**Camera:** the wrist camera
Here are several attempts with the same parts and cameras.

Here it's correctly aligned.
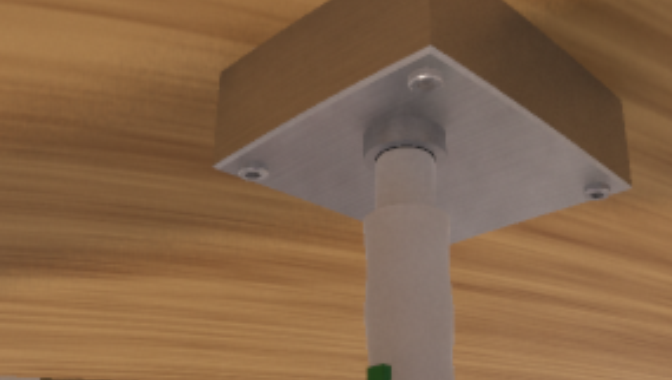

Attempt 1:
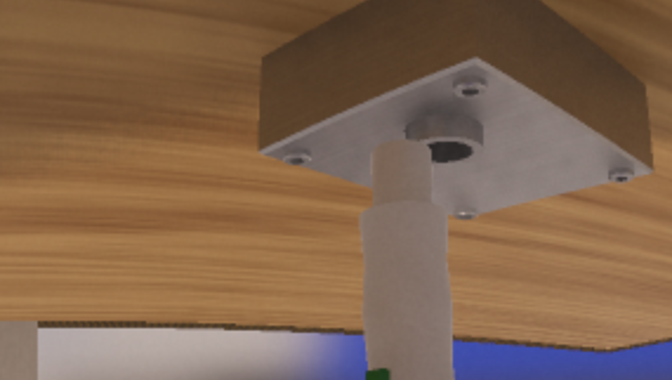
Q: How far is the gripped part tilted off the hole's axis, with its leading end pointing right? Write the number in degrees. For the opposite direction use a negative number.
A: -1
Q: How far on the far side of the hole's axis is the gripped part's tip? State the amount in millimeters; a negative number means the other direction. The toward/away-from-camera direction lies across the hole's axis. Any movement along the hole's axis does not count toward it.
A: -12
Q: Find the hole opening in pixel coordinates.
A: [444, 152]

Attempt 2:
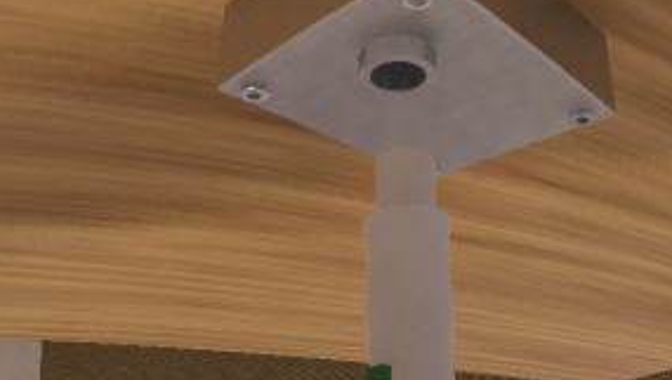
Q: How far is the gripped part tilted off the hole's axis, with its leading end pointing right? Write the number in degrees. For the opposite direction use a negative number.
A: 0
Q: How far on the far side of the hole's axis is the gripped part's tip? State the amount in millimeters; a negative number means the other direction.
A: -2
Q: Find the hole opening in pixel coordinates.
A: [397, 76]

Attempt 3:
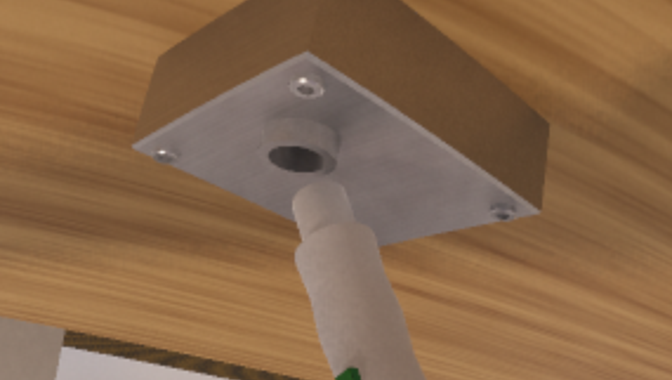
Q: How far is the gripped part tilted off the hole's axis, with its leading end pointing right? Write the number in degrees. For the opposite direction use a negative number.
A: -22
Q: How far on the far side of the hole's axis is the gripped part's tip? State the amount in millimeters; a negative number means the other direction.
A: 5
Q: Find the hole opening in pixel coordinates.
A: [296, 159]

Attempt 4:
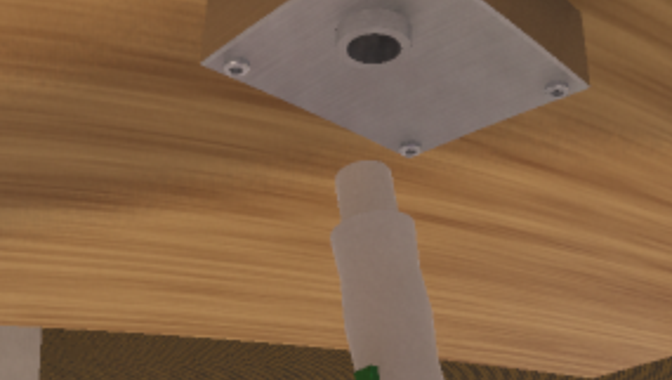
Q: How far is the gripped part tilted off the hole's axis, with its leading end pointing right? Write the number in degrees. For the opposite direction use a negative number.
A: -8
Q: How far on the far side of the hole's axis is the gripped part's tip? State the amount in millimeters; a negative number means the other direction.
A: 0
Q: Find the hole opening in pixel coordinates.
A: [374, 49]

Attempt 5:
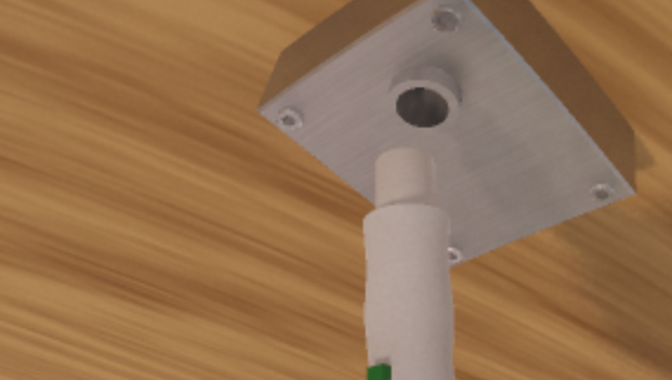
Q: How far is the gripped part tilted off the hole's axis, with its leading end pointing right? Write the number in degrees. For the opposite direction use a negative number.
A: -12
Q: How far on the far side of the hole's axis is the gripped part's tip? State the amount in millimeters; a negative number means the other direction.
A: -5
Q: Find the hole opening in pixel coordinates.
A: [422, 108]

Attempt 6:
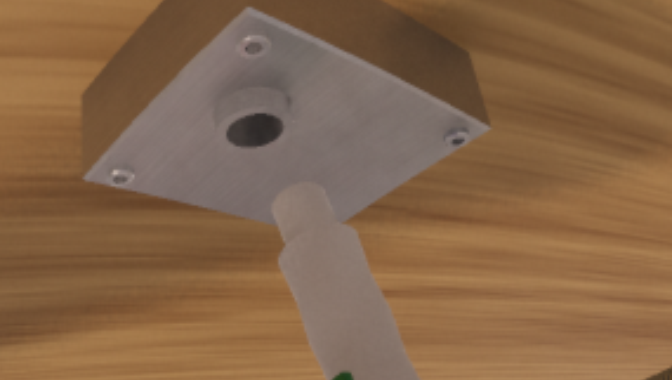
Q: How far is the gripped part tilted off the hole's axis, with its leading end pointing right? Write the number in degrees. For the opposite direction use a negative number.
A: -10
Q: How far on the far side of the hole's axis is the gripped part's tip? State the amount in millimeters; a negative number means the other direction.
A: 7
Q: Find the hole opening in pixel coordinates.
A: [255, 131]

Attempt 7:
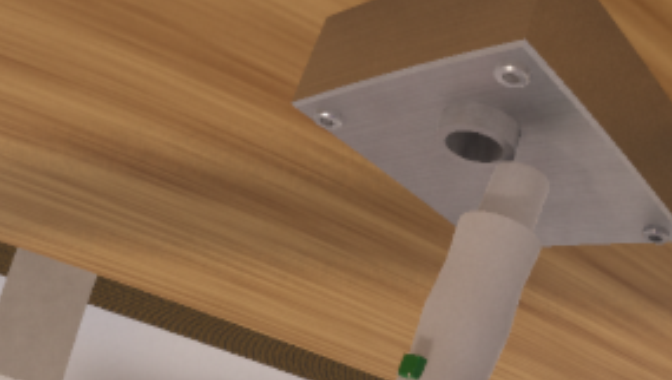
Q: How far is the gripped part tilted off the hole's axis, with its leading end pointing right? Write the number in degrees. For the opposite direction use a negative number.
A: 6
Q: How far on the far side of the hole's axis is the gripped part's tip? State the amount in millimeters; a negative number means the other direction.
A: 1
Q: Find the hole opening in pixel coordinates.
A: [474, 147]
